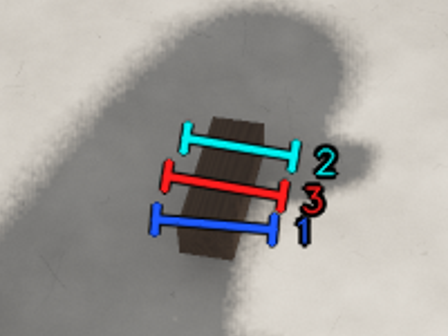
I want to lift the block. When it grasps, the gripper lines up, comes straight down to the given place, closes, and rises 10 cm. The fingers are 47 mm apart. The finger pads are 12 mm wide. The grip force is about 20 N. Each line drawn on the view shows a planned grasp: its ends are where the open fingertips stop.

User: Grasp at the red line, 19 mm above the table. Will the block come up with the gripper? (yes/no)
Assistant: no
